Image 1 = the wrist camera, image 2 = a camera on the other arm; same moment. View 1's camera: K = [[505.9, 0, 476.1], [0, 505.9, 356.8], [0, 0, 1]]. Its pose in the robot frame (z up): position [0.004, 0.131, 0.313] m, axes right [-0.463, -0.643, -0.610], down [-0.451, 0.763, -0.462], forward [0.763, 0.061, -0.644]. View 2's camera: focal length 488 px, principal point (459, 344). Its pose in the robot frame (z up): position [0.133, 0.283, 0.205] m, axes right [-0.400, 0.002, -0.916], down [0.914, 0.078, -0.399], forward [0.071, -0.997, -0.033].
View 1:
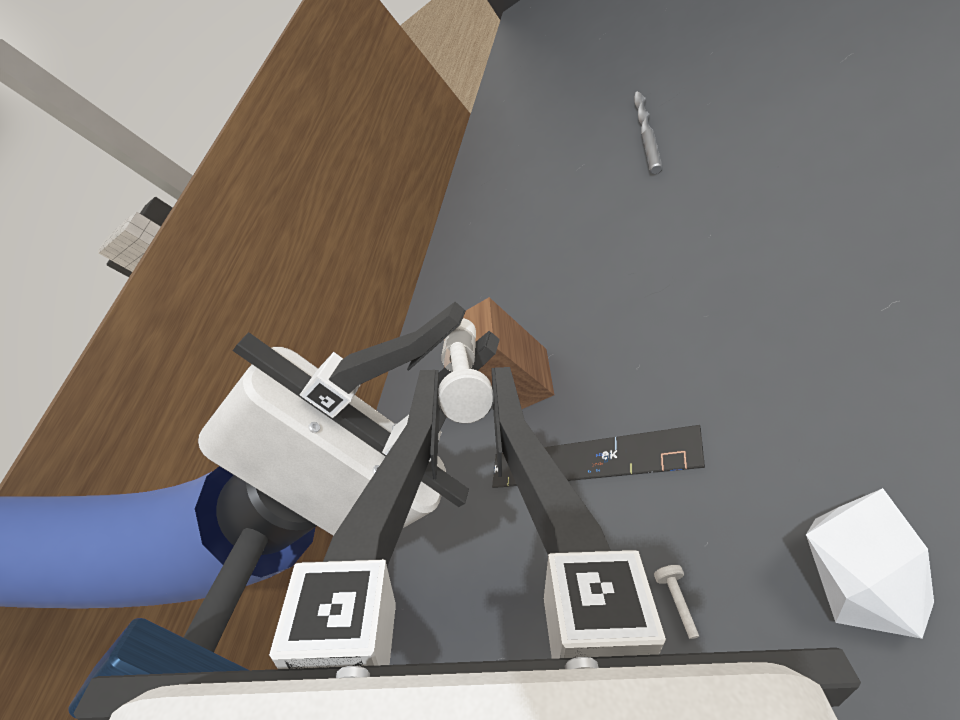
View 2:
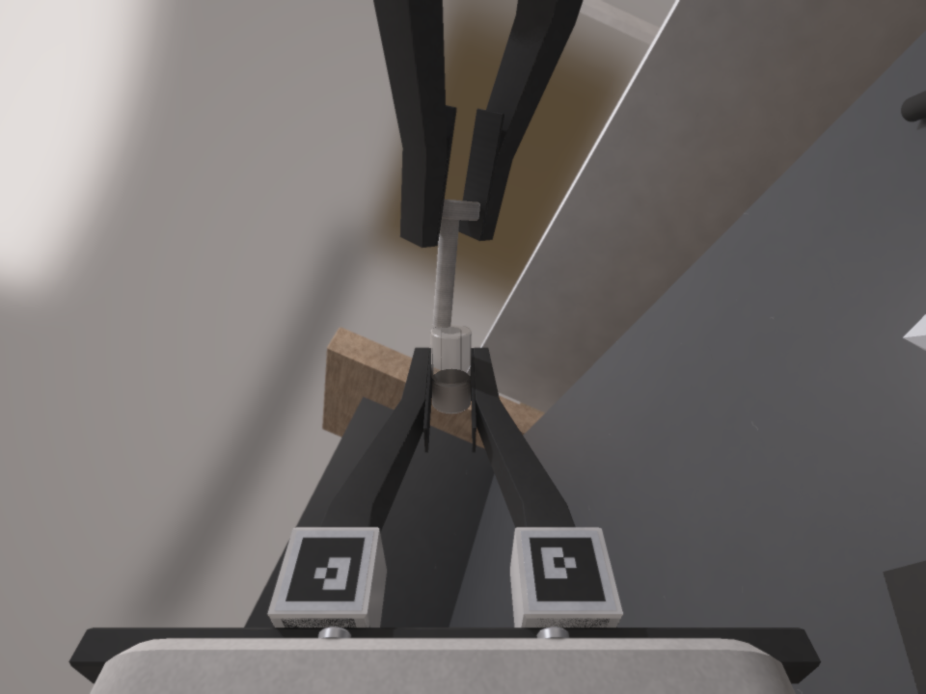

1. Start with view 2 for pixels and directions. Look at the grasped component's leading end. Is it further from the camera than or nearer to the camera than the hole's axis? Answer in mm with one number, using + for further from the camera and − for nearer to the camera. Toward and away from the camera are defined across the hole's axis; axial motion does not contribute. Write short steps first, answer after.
View 2: leading end at (441, 325), hole at (451, 330)
View 1: leading end at (457, 349), hole at (457, 358)
Let g be the gap along the axis, d the offset away from view 2's camera, and s the offset to the right in view 2
s ≈ -2.6 mm
In view 2 it looks 1.5 mm out along the axis: 0.94 g + 0.34 d = 1.5
In view 1 it looks -3.3 mm out along the axis: 0.45 g - 0.74 d + 0.49 s = -3.3
Solving: g = 0.5 mm, d = 3.0 mm
So: 3.0
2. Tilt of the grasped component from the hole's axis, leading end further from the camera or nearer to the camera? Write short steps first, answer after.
Leading end at (441, 325)
30 mm back along its center line: (449, 217)
If it were straight, that would be at (440, 218)
The difference has a component of 1.3 px further from the camera
At about 0.48 px/mm, that's 1.3 / 0.48 = 2.7 mm
Its rear end leans asin(2.7 / 30) = 5° that way, so its leading end points nearer to the camera
So: Nearer
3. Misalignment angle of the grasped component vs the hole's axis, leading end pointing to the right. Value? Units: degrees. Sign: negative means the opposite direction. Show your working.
Leading end at (441, 325)
30 mm back along its center line: (449, 217)
If it were straight, that would be at (440, 218)
The difference has a component of 9.6 px to the right
At about 3.75 px/mm, that's 9.6 / 3.75 = 2.6 mm
Its rear end leans asin(2.6 / 30) = 5° that way, so its leading end points to the left
So: -5
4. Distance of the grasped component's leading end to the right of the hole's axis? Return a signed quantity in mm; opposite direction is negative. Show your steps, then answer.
Leading end at (441, 325), hole at (451, 330)
Gap along the axis ≈ 0.5 mm
Pushed straight in, it lands at (441, 326)
Its miss has a component of 9.1 px to the left
Scale that way ≈ 3.51 px/mm
Offset = 9.1 / 3.51 = 2.6 mm
So: -2.6
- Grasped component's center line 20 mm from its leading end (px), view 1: (462, 376)
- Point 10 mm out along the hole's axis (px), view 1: (456, 372)
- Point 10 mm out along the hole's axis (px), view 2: (450, 296)
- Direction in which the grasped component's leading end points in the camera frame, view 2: [-0.08, 0.96, 0.28]
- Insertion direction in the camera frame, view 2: [0.00, 0.93, 0.37]
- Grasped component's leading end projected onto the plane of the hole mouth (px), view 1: (457, 348)
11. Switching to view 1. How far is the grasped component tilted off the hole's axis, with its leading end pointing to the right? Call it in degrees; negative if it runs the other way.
-7
